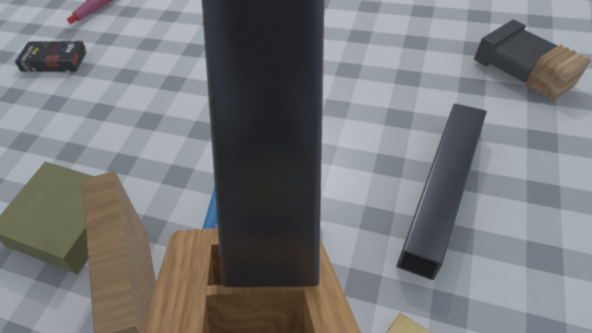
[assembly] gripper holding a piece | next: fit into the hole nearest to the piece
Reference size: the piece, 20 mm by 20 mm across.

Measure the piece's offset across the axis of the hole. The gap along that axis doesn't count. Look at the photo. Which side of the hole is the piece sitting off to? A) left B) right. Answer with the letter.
B
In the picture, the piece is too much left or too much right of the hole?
Too much right
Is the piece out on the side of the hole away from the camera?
No
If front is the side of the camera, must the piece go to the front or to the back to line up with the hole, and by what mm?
To the back, 6 mm.
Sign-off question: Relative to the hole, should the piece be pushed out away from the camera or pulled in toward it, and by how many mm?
Out away from the camera, 6 mm
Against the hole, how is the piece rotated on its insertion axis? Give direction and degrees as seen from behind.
Clockwise 4.0°
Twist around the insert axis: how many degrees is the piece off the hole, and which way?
4.0°, clockwise
